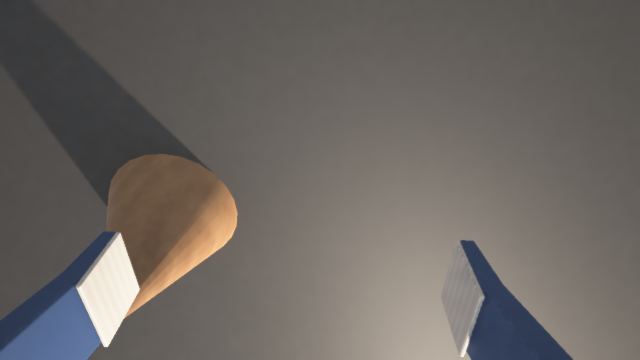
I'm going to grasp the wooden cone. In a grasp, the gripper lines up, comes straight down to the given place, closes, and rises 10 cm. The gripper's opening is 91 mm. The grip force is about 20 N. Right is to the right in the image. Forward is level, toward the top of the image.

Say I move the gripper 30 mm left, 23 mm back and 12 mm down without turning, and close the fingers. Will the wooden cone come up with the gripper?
Yes.
